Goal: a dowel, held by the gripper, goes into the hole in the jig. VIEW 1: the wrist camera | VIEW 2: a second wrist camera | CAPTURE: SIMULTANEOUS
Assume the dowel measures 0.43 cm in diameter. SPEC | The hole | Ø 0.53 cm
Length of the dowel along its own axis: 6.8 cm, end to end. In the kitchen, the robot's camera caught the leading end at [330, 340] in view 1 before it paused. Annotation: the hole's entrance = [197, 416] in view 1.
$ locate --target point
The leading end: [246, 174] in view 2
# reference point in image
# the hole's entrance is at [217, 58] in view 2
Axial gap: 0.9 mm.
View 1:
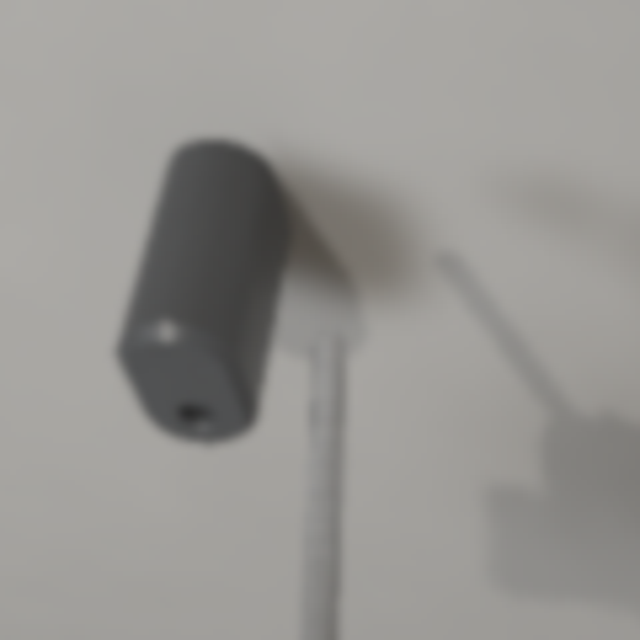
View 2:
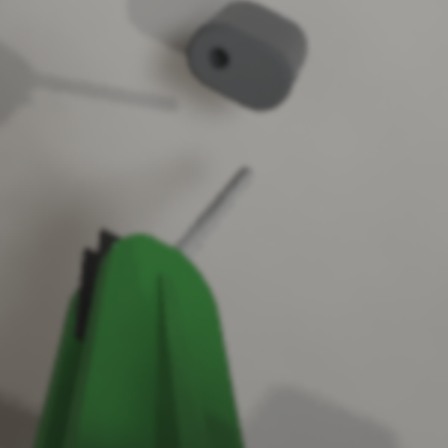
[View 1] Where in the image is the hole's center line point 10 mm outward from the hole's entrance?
[183, 479]
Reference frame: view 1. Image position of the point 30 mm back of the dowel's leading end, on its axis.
[321, 573]
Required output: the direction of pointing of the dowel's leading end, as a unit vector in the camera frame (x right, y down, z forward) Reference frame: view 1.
[0.06, -0.80, 0.60]
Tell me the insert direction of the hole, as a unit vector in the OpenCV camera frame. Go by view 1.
[0.15, -0.73, 0.66]
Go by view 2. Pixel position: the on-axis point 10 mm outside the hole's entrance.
[208, 69]
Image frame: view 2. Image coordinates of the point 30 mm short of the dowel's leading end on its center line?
[202, 228]
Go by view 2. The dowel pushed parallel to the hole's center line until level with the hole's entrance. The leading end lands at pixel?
[247, 173]
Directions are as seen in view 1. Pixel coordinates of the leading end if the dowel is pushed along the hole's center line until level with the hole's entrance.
[331, 335]
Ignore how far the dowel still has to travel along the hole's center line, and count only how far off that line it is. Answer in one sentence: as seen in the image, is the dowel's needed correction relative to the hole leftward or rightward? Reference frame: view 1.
Its needed correction is leftward.
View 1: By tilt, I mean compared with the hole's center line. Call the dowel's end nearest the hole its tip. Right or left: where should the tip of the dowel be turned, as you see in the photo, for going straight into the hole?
right
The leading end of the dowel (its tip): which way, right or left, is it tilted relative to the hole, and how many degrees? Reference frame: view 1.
Left, 5°
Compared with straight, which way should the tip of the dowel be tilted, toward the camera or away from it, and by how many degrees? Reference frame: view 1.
Away from the camera, 5°
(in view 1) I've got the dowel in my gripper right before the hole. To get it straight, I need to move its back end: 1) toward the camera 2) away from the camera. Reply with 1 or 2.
1
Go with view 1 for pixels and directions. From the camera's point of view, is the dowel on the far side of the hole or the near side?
The near side
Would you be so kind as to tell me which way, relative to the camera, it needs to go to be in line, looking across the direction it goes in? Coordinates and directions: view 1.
Away from the camera
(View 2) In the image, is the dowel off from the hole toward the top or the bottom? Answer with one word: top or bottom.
bottom
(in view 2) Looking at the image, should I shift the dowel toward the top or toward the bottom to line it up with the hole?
Shift it toward the top of the image.
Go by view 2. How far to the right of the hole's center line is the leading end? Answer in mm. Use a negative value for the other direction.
8
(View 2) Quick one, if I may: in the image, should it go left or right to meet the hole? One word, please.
left
